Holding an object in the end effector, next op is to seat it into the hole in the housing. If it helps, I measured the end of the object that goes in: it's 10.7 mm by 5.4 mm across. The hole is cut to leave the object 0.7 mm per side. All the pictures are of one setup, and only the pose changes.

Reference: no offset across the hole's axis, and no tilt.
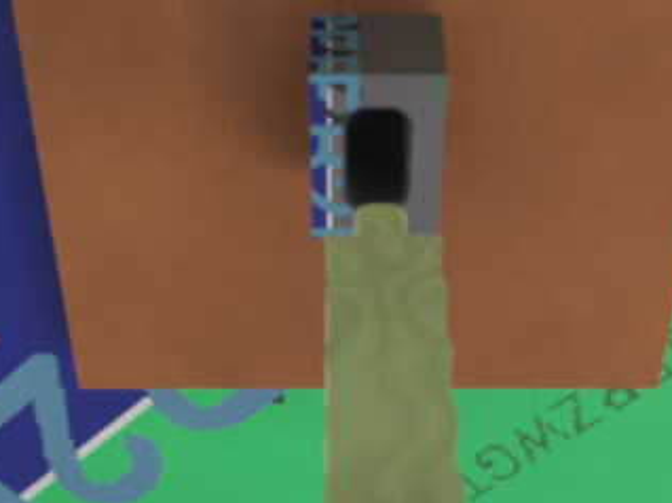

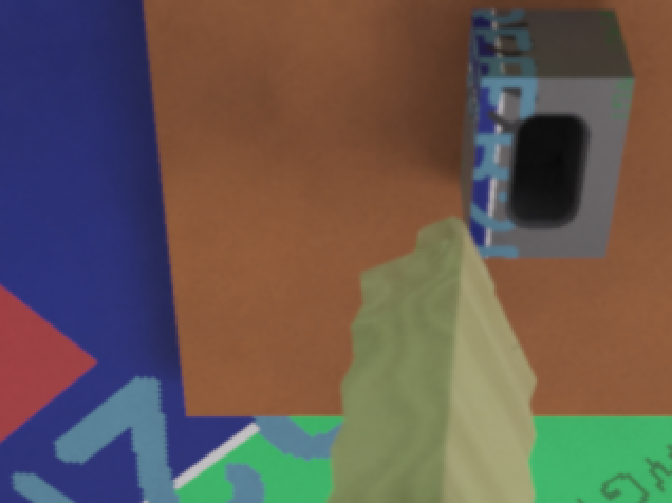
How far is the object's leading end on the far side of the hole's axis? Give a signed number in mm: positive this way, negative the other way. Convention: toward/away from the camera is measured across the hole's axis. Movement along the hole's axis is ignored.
7
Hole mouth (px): [546, 172]
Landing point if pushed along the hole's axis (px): [455, 244]

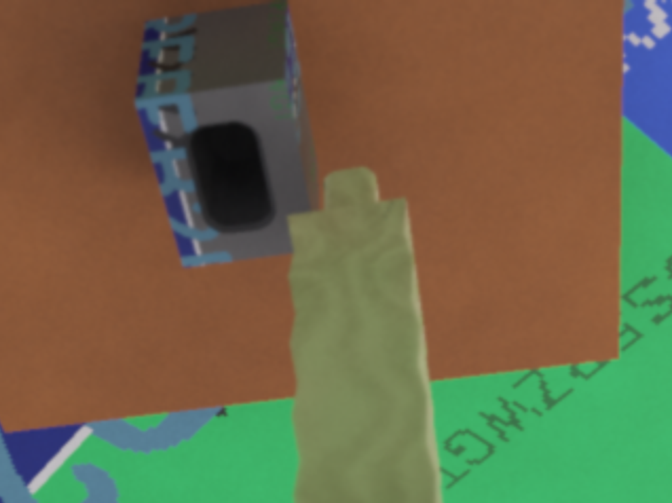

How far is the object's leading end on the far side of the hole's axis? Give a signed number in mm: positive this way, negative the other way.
2
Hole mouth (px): [231, 179]
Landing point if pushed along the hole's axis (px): [354, 197]

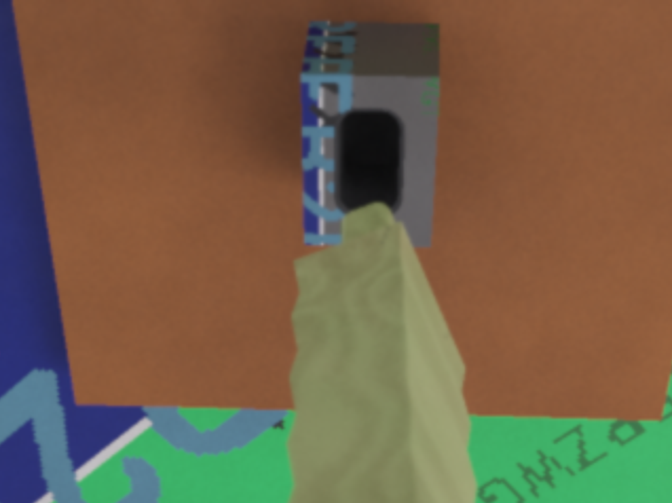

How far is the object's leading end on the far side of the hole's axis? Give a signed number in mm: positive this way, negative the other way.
1
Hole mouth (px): [368, 164]
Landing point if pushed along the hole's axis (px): [383, 177]

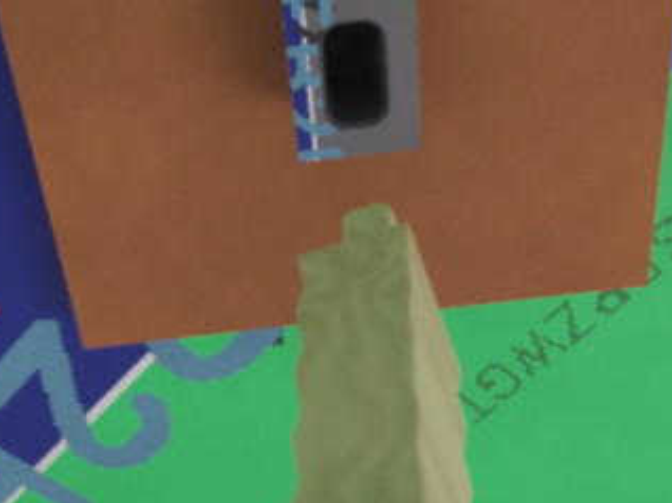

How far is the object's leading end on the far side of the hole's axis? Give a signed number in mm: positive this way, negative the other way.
5
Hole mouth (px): [354, 76]
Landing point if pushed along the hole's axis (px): [355, 113]
